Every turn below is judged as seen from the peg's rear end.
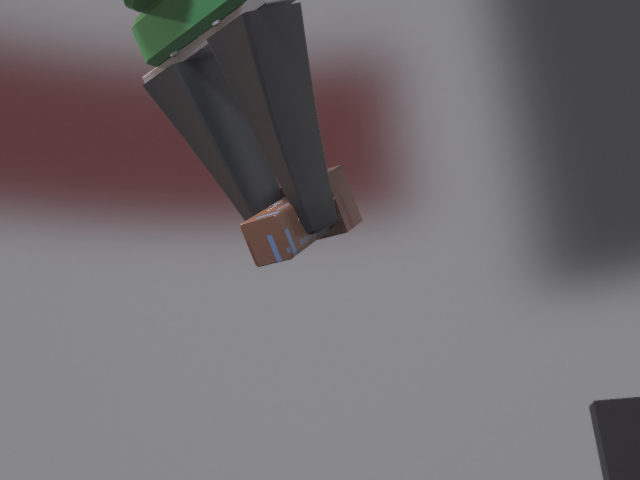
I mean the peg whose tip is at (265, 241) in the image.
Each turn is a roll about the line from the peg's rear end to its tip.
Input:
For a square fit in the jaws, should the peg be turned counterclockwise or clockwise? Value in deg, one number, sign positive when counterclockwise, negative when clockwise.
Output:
-6
